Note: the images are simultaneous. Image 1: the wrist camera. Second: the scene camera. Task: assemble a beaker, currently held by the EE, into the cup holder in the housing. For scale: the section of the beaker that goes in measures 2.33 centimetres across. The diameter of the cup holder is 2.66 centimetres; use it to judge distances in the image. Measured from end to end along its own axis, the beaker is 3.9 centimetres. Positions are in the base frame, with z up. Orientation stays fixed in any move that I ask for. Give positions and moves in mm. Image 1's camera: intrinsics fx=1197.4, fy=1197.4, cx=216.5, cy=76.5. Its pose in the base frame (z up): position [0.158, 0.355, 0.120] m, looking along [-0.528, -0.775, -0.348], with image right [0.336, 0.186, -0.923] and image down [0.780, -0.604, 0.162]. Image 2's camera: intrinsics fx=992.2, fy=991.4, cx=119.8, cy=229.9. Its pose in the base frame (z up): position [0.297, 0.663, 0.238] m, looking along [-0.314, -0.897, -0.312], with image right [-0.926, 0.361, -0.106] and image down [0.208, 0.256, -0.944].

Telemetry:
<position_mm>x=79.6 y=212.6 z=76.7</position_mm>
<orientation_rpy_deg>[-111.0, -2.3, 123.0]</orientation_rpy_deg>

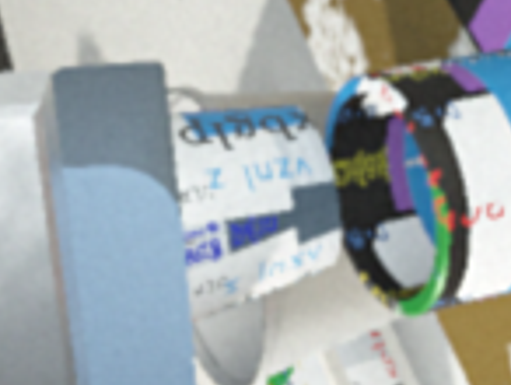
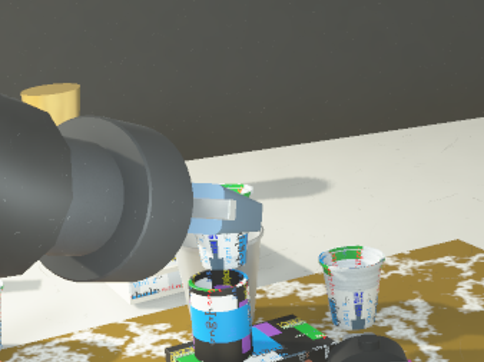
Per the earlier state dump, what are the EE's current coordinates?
x=79.6 y=212.6 z=76.7

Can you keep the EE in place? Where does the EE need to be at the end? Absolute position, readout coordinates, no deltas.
x=79.6 y=212.6 z=76.7

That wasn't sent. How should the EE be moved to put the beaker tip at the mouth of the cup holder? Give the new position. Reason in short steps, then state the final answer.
Now at x=79.6 y=212.6 z=76.7
Move by x=11.6 y=15.2 z=-1.2
x: 79.6 + 11.6 = 91.2
y: 212.6 + 15.2 = 227.8
z: 76.7 - 1.2 = 75.5
Answer: x=91.2 y=227.8 z=75.5
